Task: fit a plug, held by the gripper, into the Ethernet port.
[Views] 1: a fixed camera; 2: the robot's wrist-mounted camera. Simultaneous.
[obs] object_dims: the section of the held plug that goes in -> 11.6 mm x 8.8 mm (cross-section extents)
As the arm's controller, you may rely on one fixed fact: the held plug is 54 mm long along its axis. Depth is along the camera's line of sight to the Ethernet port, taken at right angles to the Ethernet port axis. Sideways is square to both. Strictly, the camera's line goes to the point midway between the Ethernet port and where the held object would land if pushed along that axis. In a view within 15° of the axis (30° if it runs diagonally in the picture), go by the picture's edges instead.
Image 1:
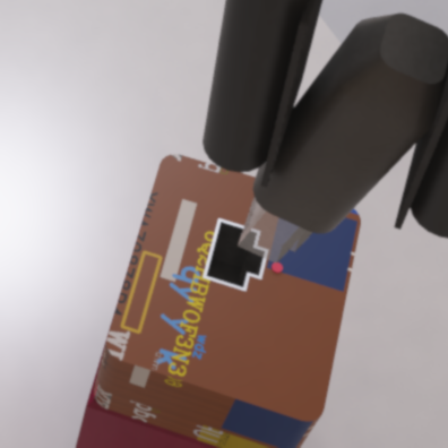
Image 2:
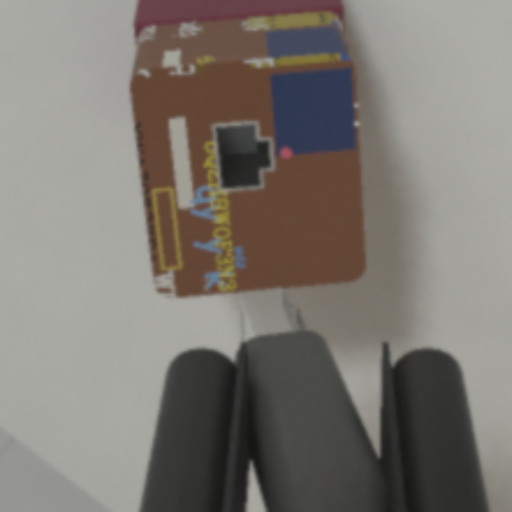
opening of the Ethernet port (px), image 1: [231, 254]
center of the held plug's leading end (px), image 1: [266, 225]
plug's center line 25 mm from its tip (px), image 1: [326, 154]
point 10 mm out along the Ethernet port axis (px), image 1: [241, 229]
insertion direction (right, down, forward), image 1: [0.00, 0.58, 0.81]
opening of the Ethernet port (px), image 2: [238, 156]
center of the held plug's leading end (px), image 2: [261, 322]
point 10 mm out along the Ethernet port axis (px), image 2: [239, 180]
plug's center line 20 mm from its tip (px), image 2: [288, 395]
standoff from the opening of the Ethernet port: 35.3 mm
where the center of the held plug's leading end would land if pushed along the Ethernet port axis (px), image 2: [254, 219]
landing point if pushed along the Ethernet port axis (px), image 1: [227, 316]
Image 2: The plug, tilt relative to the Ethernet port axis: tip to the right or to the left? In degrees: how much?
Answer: 9° left
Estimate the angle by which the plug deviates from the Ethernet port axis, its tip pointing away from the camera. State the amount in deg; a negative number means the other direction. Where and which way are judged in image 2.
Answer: 0
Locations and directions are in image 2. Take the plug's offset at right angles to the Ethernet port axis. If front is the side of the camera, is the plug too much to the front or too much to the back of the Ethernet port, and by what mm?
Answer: Too much to the back, 12.4 mm.
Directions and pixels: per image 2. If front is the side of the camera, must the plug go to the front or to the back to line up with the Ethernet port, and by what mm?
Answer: To the front, 12.4 mm.
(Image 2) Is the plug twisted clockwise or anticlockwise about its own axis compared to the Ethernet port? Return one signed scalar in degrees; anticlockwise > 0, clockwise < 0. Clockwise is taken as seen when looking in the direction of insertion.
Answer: -4
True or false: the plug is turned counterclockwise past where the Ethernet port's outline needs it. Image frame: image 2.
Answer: False
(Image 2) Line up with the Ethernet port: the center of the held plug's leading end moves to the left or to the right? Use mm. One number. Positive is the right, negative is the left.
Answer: -2.3
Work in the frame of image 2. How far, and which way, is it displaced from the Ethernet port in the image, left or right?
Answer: 2.3 mm right
